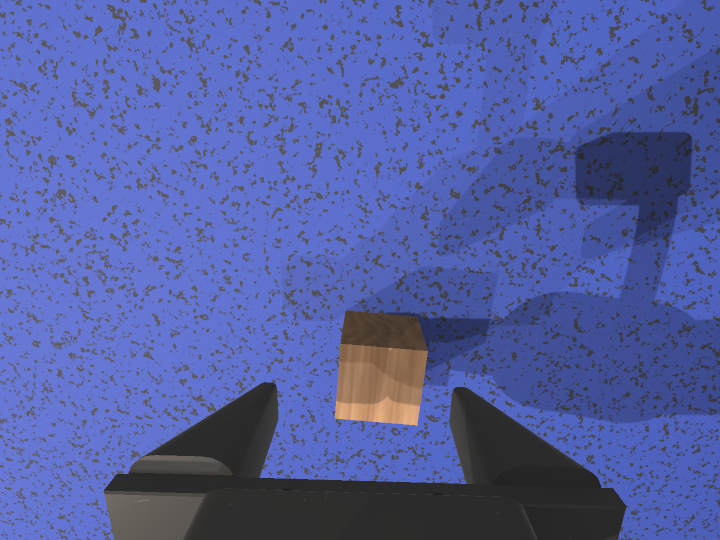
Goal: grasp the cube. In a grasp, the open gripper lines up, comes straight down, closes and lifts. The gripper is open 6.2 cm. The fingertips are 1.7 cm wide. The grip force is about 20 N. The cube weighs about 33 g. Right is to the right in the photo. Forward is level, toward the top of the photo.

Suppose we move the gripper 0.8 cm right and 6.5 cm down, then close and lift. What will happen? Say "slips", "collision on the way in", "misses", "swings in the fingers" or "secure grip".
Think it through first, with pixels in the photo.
Open fingertips: (321, 325) and (440, 328)
Their height above the table: 0.5 cm
Way in: clear.
The fingers overlap it by 3.3 cm from their tips.
Width at the pads: 3.8 cm
Once gripped, the pads press on it head-on.
Weight: about 33 g
Center of mass: (378, 364), 1.5 cm horizontally from the middle of where it's gripped
The pads can hold that.
Answer: secure grip
